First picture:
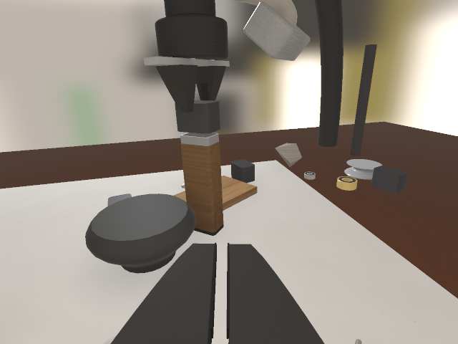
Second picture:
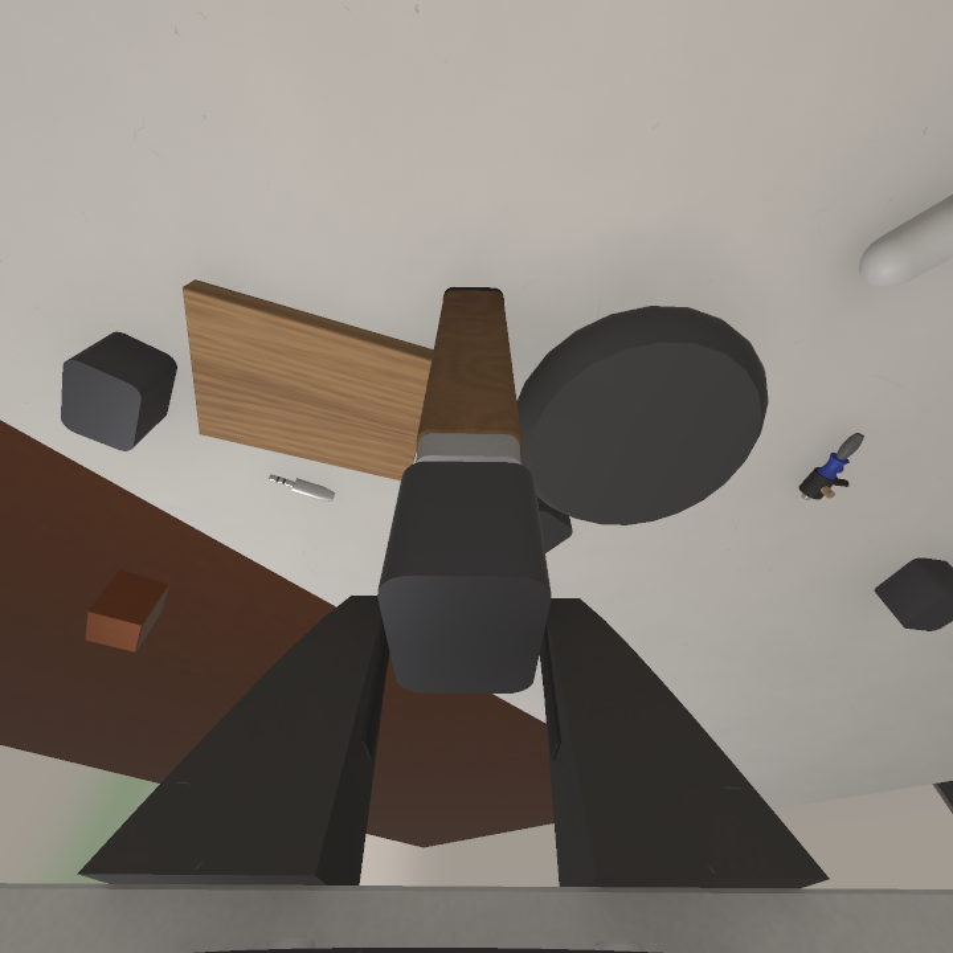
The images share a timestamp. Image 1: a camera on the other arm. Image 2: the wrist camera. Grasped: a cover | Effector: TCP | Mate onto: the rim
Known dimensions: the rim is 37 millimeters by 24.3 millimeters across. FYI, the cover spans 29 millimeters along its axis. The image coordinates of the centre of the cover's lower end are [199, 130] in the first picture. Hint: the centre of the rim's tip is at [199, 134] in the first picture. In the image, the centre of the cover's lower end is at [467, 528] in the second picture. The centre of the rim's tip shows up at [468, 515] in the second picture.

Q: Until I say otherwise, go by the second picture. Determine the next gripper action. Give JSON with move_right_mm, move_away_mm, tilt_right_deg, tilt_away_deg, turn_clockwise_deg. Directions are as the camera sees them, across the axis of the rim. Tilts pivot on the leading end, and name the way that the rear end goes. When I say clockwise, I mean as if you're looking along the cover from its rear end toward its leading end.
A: {"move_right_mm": 0.0, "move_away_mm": 0.0, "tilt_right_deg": 0, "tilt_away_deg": 0, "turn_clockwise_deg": 0}
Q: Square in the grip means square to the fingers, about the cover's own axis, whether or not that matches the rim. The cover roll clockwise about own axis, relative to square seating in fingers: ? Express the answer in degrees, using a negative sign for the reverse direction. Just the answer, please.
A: 0
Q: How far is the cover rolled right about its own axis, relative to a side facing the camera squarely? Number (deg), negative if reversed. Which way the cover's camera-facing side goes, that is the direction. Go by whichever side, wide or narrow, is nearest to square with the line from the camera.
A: -1
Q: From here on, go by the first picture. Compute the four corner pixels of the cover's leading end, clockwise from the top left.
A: [175, 131], [191, 126], [222, 128], [208, 134]
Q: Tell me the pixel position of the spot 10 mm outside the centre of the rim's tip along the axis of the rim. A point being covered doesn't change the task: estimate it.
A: [198, 125]
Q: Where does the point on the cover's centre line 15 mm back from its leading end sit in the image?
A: [198, 116]
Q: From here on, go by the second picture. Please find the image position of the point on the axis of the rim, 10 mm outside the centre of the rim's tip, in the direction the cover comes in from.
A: [467, 546]
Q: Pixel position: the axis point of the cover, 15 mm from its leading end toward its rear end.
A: [466, 580]
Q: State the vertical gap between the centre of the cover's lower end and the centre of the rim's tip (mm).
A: 4.7
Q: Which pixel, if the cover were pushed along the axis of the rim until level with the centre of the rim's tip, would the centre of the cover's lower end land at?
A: [468, 515]
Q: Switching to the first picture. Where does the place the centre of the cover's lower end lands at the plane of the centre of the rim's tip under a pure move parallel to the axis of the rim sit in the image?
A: [199, 134]
